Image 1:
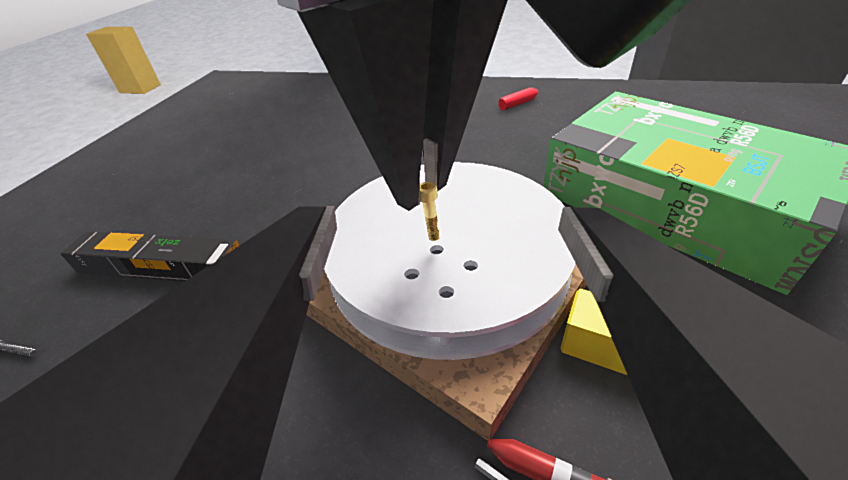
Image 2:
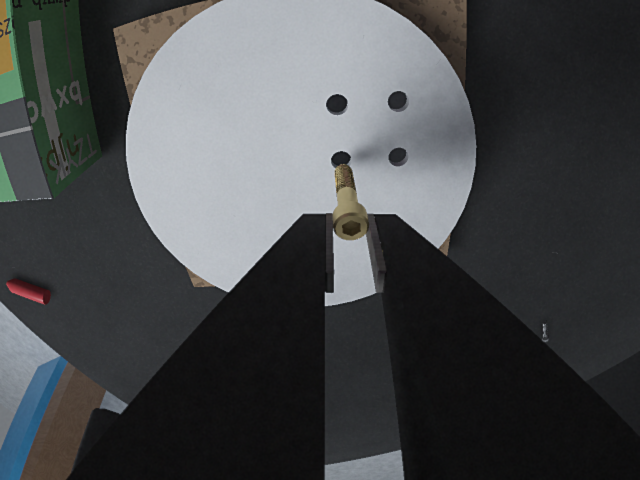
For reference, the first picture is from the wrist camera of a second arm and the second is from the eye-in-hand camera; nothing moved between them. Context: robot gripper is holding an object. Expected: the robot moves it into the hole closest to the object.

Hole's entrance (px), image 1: [436, 249]
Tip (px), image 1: [434, 237]
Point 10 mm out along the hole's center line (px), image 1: [435, 234]
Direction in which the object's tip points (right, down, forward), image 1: [0.15, 0.77, 0.62]
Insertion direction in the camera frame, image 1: [0.07, 0.75, 0.66]
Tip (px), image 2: [343, 171]
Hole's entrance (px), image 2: [341, 160]
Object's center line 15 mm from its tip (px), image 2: [347, 197]
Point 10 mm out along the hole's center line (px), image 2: [342, 173]
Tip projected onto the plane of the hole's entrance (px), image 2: [342, 162]
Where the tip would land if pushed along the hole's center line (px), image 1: [435, 249]
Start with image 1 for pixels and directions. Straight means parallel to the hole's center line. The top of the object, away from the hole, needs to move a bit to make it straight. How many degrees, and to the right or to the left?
4° to the right
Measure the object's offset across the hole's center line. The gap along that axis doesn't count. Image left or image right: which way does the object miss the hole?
Image left
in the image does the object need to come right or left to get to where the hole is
right
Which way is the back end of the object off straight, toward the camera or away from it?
Away from the camera, by 3°.
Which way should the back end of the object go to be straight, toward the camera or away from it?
Toward the camera, by 3°.
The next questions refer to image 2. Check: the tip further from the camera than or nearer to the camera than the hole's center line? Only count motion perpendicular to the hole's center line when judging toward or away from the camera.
Further
